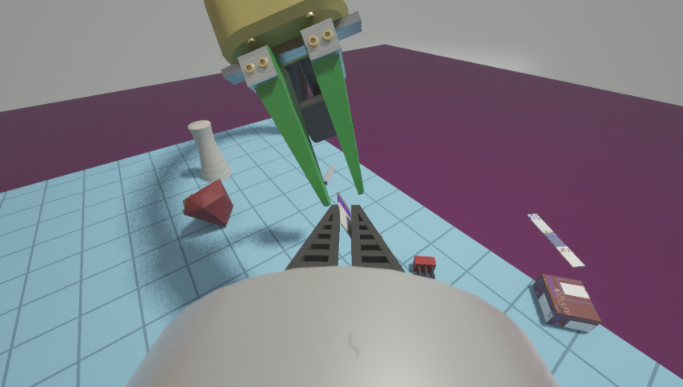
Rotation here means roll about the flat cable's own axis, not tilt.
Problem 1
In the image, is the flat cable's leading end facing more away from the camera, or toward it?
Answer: Away
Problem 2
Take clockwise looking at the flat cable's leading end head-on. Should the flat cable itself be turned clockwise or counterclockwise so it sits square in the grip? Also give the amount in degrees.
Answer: Counterclockwise, 30°
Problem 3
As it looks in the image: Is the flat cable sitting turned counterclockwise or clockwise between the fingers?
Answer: Counterclockwise
